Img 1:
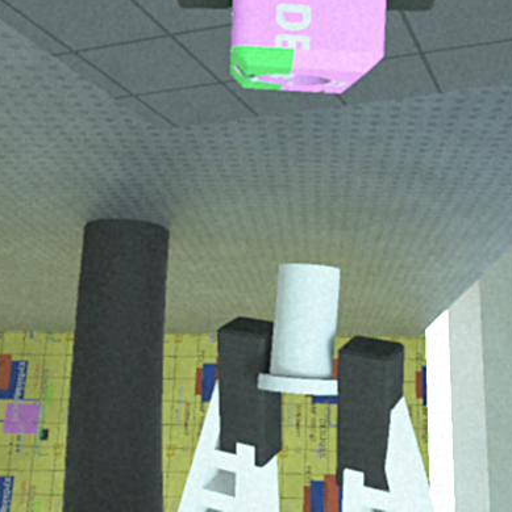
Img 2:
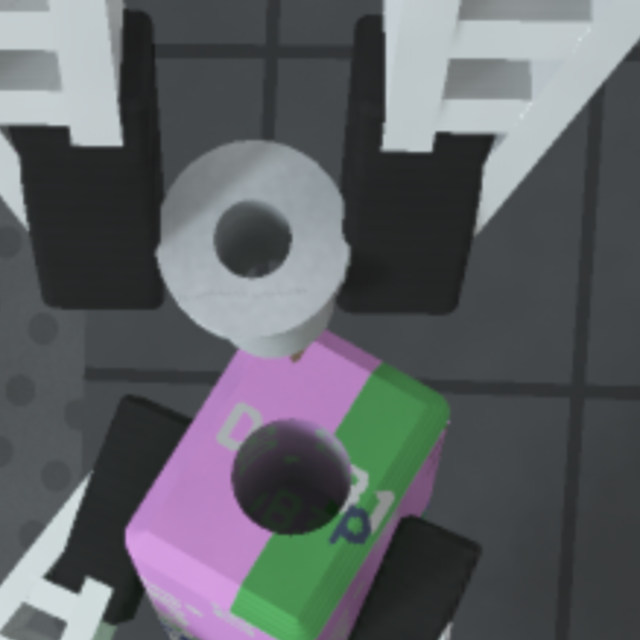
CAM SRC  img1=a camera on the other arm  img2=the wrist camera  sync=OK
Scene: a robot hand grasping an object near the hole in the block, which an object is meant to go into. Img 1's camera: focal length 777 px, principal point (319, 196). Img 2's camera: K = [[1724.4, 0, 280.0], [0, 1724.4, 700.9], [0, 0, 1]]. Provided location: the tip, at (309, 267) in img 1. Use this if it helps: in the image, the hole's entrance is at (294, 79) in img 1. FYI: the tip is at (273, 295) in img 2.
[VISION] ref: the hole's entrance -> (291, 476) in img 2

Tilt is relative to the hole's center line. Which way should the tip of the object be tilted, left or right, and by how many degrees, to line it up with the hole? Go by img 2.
Left, 3 degrees

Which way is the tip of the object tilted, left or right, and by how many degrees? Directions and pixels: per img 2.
Right, 3 degrees

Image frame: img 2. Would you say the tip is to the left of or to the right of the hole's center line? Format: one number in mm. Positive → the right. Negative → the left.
-0.7

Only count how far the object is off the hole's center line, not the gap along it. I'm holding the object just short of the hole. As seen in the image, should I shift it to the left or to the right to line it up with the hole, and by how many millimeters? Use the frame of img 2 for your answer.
To the right, 0.7 mm

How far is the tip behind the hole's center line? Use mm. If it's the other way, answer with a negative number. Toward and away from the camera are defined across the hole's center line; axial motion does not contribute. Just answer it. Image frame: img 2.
6.0

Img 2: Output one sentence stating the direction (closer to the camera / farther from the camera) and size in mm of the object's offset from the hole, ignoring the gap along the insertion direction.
The object is 6.0 mm farther from the camera.

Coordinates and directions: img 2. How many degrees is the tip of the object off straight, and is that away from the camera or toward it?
11°, away from the camera

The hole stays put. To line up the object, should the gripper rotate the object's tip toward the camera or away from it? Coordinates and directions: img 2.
Rotate the tip 11° toward the camera.

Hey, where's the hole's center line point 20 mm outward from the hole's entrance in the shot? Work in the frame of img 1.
(289, 213)

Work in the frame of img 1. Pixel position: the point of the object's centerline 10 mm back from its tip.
(304, 332)

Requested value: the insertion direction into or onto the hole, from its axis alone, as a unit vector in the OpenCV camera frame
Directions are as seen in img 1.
[0.04, -1.00, -0.01]

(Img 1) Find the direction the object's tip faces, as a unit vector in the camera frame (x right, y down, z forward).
[0.07, -0.98, 0.19]

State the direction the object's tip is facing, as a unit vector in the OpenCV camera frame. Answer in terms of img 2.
[0.07, -0.04, 1.00]

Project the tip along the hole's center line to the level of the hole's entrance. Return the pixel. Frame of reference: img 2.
(280, 414)

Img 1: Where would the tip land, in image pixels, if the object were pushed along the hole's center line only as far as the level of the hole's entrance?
(316, 85)

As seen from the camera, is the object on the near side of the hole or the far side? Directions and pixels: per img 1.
far

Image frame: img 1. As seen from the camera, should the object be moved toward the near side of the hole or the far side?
near
